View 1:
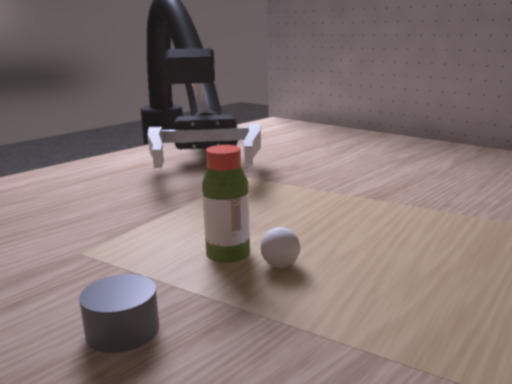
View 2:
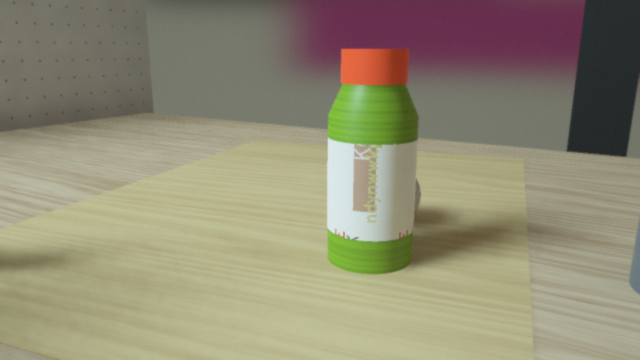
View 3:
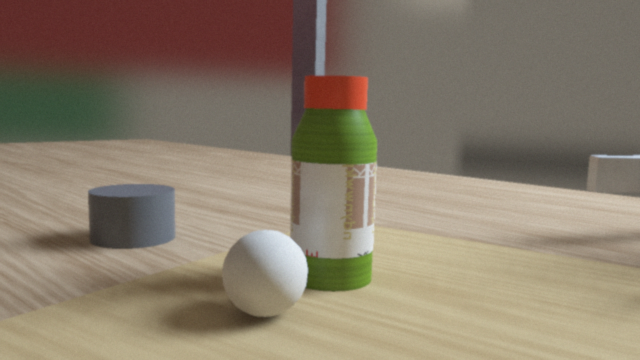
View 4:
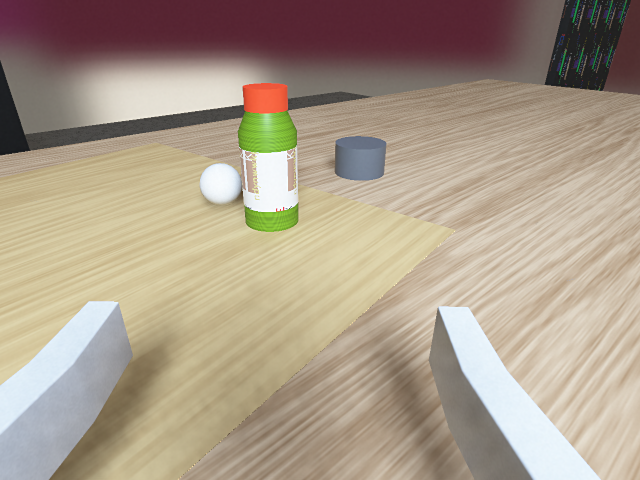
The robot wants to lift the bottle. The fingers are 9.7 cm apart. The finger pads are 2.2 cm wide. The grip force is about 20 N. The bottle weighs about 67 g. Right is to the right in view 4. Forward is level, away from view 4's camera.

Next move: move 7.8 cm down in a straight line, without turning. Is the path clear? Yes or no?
No
